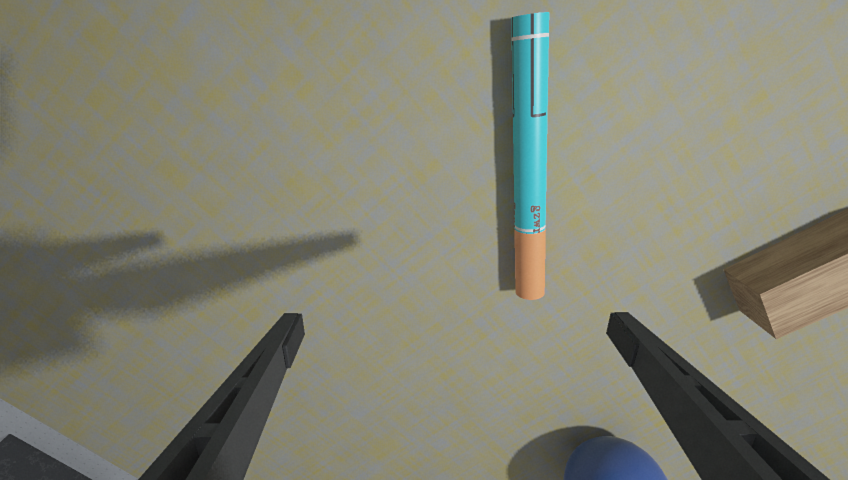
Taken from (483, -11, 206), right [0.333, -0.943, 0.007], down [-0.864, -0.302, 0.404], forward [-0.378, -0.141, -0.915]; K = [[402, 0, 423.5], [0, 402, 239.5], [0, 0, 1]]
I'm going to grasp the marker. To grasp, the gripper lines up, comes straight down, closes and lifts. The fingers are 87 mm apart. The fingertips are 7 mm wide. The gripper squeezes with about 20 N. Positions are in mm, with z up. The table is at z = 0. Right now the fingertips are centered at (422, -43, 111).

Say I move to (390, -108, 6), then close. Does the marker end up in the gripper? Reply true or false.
true

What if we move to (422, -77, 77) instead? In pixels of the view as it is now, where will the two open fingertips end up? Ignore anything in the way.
(416, 293) and (647, 293)

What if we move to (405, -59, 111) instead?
(343, 380) and (626, 379)

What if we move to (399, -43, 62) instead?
(322, 298) and (529, 297)

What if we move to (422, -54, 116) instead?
(336, 343) and (647, 342)
